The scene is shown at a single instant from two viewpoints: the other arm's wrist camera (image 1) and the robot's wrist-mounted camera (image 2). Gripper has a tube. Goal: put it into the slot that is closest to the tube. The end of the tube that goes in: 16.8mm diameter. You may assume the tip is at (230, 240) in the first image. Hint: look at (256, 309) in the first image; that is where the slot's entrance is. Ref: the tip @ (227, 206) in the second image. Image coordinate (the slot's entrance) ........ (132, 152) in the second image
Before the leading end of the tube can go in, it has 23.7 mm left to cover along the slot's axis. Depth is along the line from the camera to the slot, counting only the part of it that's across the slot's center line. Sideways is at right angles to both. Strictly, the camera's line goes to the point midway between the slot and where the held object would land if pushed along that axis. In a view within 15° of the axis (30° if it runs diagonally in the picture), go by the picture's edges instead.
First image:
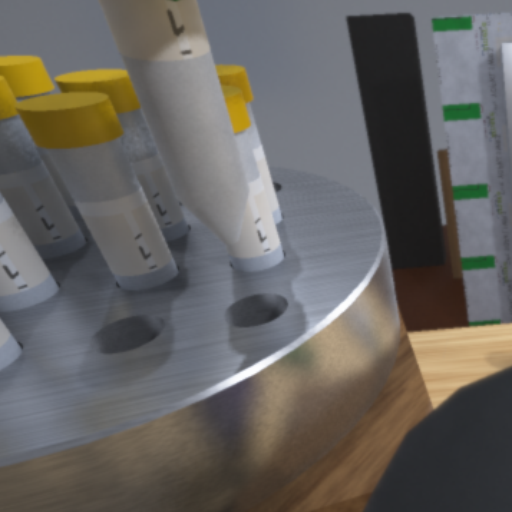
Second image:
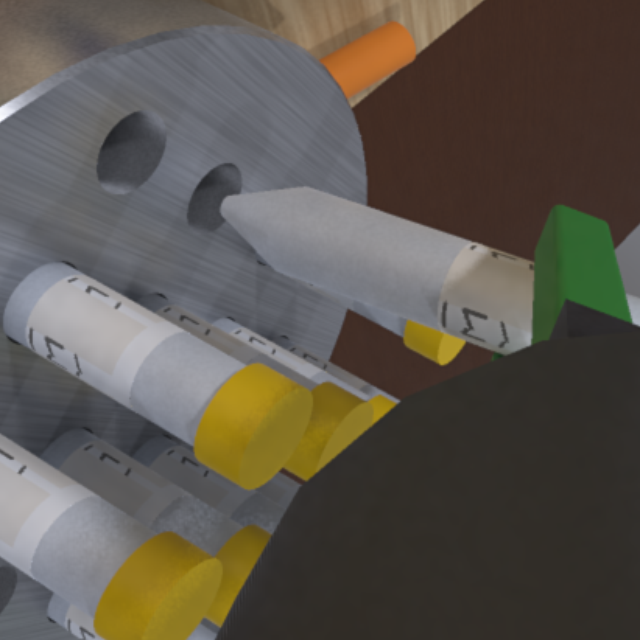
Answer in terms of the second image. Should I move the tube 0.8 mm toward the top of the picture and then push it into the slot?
Not yet. Tilt the tube's tail end 7° toward the bottom of the picture and 2° to the far side, pivoting on its tip. Then make that move, and slide it straight in.
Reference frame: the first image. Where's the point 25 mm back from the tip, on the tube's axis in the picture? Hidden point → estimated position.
(202, 156)
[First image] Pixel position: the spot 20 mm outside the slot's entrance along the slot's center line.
(236, 252)
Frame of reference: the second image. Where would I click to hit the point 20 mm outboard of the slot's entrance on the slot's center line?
(213, 193)
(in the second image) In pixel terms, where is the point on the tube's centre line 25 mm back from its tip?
(340, 245)
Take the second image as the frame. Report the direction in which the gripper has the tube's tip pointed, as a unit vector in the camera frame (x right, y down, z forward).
[-0.91, -0.30, 0.27]
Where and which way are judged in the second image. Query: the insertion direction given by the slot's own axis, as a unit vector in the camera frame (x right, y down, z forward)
[-0.87, -0.42, 0.25]
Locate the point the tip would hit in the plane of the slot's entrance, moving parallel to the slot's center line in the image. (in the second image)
(131, 157)
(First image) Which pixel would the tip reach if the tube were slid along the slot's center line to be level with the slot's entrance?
(254, 308)
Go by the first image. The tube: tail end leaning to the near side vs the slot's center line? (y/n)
Yes
